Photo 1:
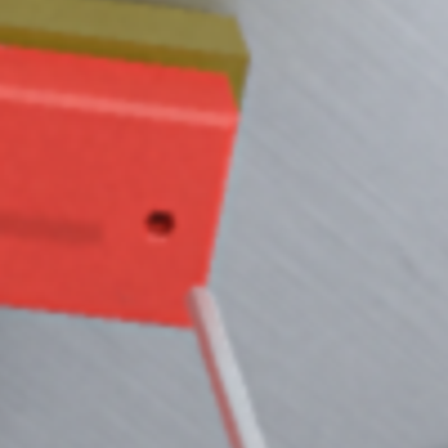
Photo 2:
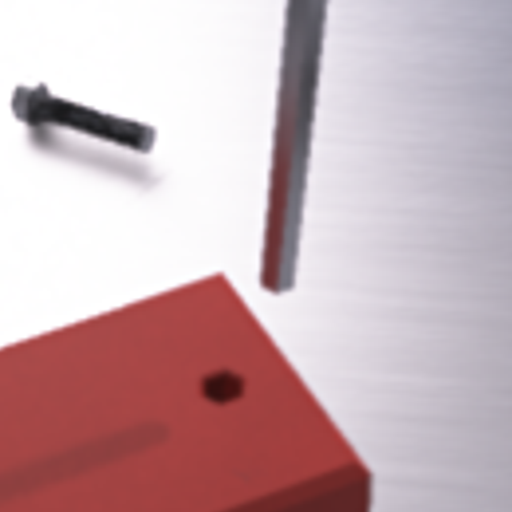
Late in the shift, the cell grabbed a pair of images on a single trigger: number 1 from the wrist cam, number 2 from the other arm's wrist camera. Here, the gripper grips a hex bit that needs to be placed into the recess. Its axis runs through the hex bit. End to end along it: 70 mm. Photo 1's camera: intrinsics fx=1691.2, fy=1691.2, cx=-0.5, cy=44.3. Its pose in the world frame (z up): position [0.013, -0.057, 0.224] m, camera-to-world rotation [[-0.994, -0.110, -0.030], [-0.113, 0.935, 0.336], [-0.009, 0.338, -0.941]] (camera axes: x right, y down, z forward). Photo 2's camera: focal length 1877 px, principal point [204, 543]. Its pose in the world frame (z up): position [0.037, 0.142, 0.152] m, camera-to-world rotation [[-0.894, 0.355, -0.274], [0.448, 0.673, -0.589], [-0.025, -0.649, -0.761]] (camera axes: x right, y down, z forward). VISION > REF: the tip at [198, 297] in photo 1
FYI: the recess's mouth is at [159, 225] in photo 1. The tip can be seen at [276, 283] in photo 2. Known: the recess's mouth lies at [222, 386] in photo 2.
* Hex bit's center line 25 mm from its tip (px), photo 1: [238, 418]
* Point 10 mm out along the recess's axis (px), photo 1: [166, 261]
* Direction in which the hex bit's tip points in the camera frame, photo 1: [-0.06, -0.37, 0.93]
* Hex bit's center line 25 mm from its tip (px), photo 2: [303, 30]
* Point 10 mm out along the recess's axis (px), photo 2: [220, 304]
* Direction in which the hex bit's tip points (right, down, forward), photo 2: [-0.05, 0.65, 0.76]
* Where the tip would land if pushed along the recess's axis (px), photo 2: [275, 391]
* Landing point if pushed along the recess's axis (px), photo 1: [187, 248]
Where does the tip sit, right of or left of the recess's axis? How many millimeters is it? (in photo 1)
Right, 3 mm
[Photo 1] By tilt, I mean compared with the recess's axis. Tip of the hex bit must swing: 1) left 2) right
2
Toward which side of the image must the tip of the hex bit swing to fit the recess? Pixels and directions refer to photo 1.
Right
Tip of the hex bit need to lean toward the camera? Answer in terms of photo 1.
No
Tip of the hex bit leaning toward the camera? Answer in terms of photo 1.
Yes
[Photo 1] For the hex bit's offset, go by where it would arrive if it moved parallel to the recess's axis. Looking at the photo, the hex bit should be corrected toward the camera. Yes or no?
Yes
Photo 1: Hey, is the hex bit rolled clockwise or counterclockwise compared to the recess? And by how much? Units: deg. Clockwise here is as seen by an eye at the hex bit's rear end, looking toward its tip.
Hard to tell from this view: probably between 11.0 deg clockwise and 17.0 deg counterclockwise. I'd look again from closer, or from another side.
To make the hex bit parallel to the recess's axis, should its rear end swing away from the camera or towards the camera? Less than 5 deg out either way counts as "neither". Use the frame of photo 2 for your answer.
neither
